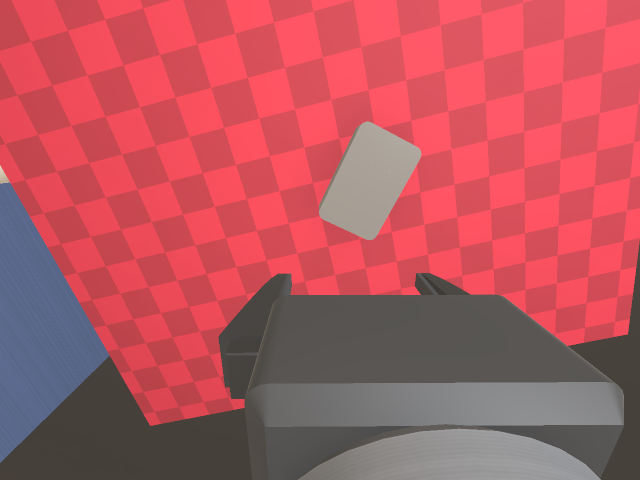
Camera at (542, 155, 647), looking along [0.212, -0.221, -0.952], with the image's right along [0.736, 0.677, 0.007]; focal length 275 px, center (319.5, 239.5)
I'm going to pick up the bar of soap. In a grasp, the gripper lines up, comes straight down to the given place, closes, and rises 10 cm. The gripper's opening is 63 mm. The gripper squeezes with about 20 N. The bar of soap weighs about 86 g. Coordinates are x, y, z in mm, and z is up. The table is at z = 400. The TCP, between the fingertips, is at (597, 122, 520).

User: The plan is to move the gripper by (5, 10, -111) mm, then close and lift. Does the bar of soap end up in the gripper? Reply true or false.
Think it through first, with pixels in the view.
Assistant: Open fingertips: (314, 220) and (384, 220)
Their height above the table: 9 mm
Way in: clear.
The fingers overlap it by 16 mm from their tips.
They meet a corner or a slope.
That's too steep for friction to hold.
Answer: false

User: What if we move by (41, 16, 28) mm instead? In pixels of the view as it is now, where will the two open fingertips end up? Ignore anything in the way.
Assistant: (381, 341) and (526, 341)

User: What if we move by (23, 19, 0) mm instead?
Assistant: (350, 282) and (472, 282)
